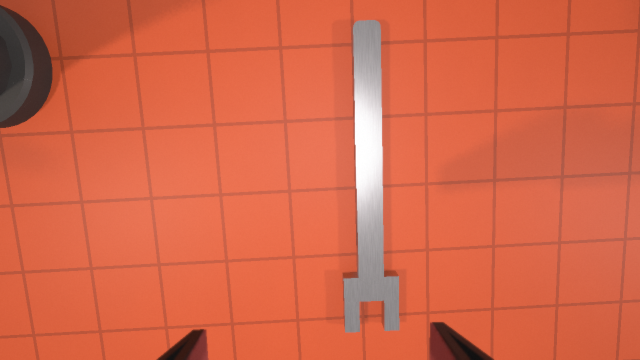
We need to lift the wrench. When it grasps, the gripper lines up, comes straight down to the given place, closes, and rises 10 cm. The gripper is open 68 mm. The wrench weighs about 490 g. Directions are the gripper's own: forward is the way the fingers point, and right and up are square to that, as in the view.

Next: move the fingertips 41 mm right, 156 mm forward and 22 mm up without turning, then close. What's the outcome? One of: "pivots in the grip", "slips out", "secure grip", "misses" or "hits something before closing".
secure grip

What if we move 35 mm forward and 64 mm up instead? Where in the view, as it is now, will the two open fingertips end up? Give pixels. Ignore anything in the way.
[225, 141] and [401, 137]

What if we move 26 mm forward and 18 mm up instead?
[226, 264] and [406, 259]
